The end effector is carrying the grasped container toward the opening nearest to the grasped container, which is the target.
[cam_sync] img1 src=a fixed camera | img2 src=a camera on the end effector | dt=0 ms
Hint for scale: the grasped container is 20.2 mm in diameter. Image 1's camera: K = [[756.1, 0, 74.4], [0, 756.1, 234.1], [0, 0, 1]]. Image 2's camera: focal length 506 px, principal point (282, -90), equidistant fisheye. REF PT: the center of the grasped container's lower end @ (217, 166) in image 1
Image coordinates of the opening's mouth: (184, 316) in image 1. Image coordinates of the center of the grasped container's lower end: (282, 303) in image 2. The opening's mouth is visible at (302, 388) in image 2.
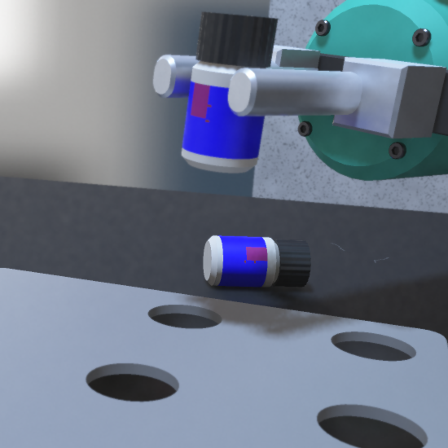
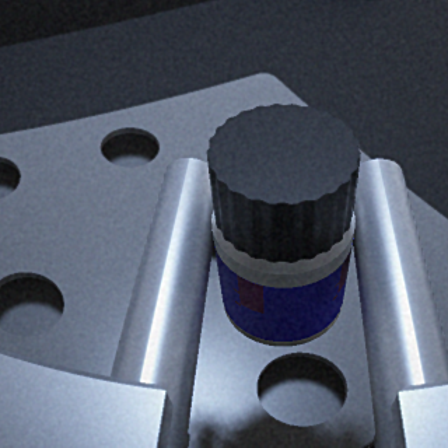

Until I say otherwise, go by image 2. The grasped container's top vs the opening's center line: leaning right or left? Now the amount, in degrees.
left, 5°

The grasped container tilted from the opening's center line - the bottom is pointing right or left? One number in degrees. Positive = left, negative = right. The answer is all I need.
-5

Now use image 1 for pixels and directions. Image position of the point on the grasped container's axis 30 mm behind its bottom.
(234, 52)

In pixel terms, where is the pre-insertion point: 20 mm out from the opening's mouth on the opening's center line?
(189, 249)

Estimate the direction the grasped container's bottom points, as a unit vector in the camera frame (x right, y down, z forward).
[-0.08, 0.95, 0.30]

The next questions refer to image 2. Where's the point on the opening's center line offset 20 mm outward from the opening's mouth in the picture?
(314, 358)

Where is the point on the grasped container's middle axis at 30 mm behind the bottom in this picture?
(283, 196)

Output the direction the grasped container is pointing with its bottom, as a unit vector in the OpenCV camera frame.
[0.00, 0.96, 0.26]

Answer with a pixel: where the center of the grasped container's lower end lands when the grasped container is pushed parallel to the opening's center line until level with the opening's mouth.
(264, 386)

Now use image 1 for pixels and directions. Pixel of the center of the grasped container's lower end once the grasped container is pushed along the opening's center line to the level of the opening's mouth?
(205, 325)

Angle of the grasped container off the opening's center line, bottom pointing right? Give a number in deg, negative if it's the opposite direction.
-3

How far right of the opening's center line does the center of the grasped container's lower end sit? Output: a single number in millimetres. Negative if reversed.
+6.0

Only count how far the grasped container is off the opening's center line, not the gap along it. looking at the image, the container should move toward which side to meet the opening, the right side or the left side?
the left side
